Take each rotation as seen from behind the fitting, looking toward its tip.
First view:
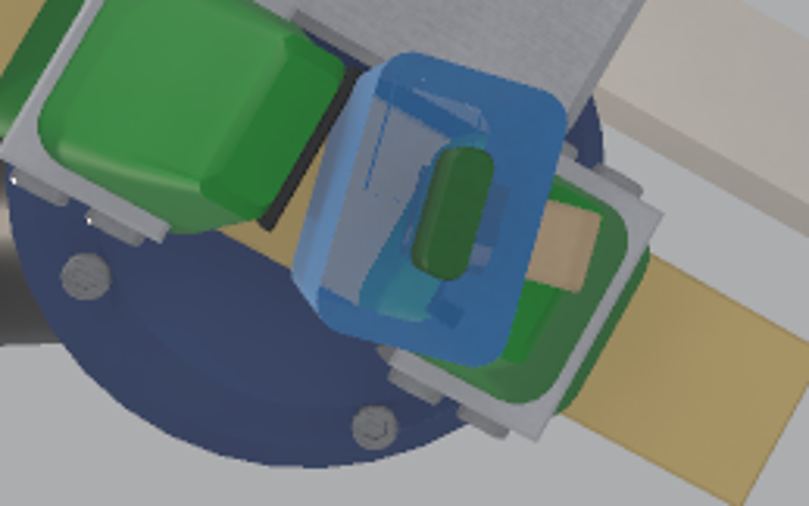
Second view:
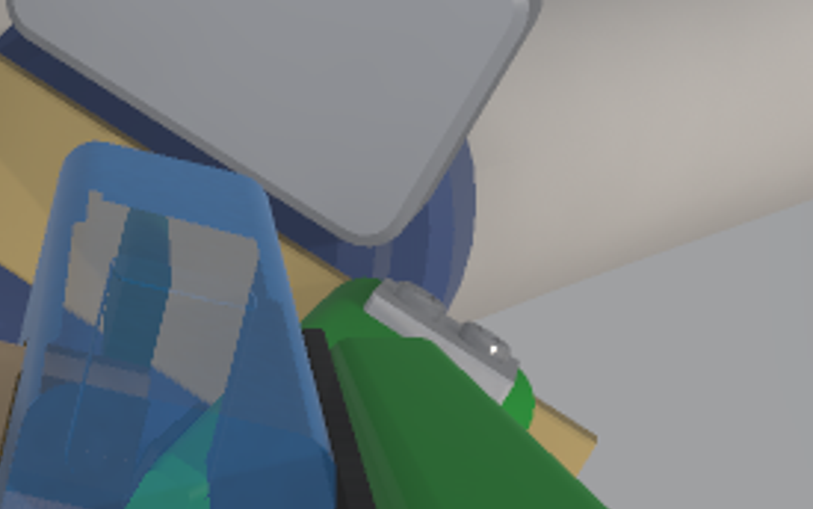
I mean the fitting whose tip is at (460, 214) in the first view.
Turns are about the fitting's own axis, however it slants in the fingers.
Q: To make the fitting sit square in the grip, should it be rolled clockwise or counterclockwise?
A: Counterclockwise

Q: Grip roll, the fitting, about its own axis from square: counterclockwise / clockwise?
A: Clockwise
